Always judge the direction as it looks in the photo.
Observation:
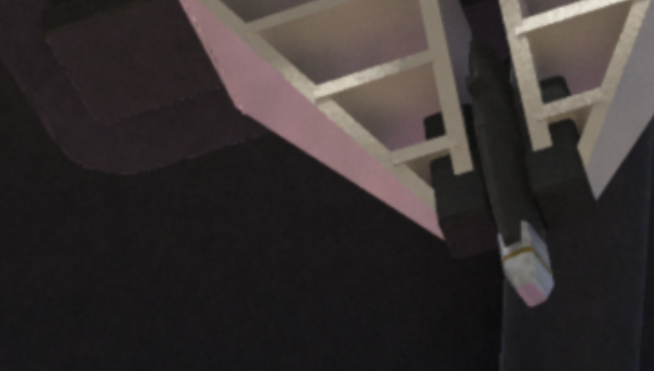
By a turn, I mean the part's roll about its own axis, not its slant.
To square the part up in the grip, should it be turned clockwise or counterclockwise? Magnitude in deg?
11.6 degrees clockwise
